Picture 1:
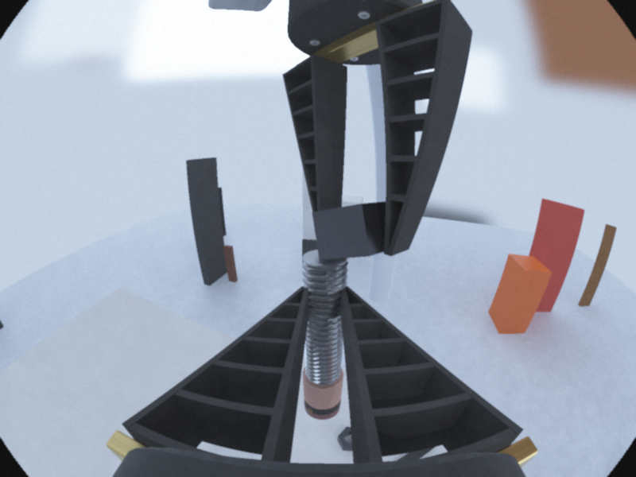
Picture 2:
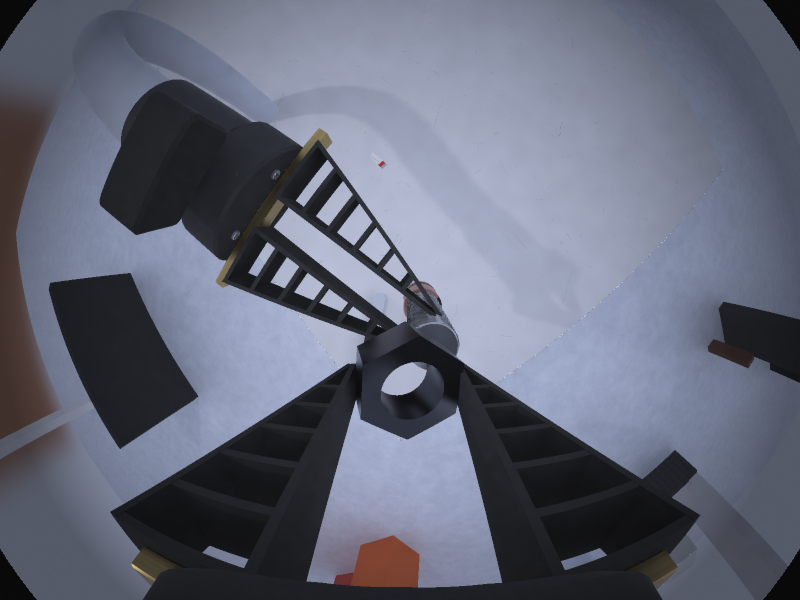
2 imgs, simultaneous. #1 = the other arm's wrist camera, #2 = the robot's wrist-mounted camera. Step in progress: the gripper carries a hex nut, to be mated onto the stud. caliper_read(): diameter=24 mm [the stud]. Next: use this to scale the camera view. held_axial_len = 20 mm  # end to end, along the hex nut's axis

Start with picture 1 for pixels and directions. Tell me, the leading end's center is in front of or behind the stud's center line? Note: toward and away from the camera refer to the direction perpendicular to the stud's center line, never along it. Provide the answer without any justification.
in front
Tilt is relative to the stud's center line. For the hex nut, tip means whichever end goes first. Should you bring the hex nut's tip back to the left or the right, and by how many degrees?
The left, 10°
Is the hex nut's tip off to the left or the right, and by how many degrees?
The right, 10°
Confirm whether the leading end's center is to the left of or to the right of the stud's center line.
right
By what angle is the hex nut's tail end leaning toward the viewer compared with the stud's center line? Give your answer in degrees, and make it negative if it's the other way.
-11
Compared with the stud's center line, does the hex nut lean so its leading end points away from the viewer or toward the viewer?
toward
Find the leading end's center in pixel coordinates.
(358, 250)
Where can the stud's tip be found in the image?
(325, 256)
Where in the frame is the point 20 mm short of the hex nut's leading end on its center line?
(352, 208)
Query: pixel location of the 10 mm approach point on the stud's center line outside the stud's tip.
(325, 237)
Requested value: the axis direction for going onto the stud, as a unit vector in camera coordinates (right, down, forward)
[0.00, 0.96, 0.27]
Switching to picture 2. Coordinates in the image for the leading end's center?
(400, 370)
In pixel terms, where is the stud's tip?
(433, 347)
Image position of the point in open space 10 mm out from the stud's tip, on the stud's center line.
(435, 355)
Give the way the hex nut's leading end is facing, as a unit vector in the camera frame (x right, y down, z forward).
[-0.24, -0.18, 0.95]
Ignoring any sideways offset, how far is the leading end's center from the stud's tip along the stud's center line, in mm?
5.3 mm
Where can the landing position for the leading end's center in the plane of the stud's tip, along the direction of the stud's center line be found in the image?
(400, 365)
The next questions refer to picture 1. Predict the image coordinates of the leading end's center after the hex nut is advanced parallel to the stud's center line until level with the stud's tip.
(358, 260)
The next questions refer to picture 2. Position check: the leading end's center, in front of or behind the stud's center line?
behind
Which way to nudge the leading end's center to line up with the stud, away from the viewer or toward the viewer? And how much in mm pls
toward, 7.3 mm
